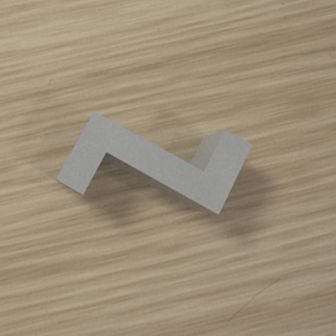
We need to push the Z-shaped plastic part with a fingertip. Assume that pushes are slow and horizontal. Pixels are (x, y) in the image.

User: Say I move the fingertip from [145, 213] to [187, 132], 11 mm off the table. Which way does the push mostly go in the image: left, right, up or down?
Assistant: up

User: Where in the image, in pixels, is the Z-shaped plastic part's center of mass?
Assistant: [148, 163]

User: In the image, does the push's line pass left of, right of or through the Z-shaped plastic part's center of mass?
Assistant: Right of it

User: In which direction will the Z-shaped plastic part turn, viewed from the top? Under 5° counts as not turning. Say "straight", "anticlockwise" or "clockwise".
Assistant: anticlockwise
